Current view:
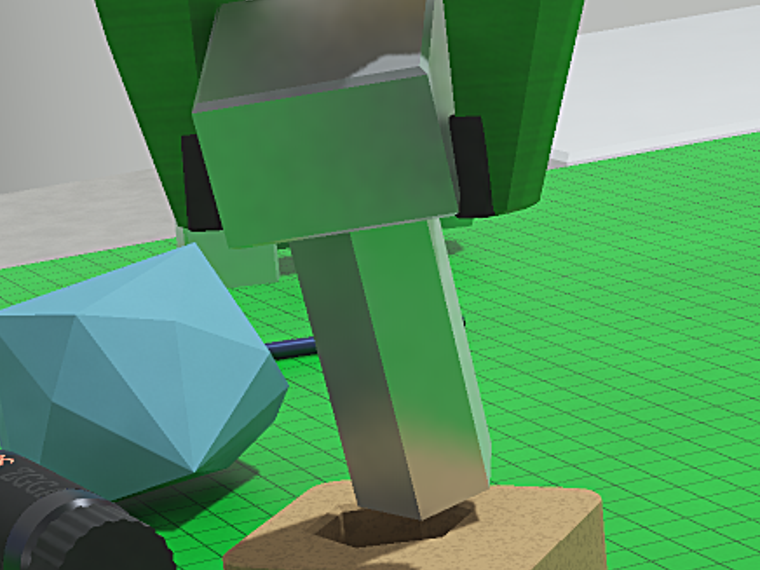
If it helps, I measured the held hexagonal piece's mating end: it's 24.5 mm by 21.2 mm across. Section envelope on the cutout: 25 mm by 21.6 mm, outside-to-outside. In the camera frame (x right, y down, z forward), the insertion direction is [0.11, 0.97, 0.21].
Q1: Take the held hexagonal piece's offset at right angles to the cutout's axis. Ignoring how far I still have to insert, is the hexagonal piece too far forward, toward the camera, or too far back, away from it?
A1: It's too far back.
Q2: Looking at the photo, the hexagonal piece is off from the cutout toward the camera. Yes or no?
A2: No
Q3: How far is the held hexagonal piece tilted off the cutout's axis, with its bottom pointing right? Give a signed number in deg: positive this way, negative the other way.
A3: 7
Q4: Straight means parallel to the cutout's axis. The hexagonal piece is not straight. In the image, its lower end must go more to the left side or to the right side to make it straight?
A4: left
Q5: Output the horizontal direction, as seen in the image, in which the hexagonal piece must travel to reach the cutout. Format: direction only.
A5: left
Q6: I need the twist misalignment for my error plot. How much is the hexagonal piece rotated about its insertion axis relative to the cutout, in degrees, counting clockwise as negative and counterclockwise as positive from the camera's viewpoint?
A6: 16°
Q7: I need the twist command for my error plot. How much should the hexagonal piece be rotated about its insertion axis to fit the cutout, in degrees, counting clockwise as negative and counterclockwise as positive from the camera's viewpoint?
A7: -16°
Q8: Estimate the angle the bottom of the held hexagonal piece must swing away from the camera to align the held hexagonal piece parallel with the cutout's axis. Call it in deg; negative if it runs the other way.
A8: -18
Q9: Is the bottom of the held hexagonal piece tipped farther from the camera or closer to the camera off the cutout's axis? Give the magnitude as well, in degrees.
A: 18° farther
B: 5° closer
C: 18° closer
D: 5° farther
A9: A
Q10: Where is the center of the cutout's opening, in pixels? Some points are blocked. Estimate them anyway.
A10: (388, 520)
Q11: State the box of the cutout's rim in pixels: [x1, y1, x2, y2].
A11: [314, 498, 462, 544]
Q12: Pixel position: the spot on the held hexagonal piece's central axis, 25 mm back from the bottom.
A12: (393, 345)
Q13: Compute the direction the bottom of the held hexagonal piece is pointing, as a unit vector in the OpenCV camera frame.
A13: [0.24, 0.84, 0.48]
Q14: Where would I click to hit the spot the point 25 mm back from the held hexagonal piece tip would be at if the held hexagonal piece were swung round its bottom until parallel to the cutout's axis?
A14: (411, 323)
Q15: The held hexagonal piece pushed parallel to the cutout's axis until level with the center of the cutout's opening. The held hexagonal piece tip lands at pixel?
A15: (428, 510)
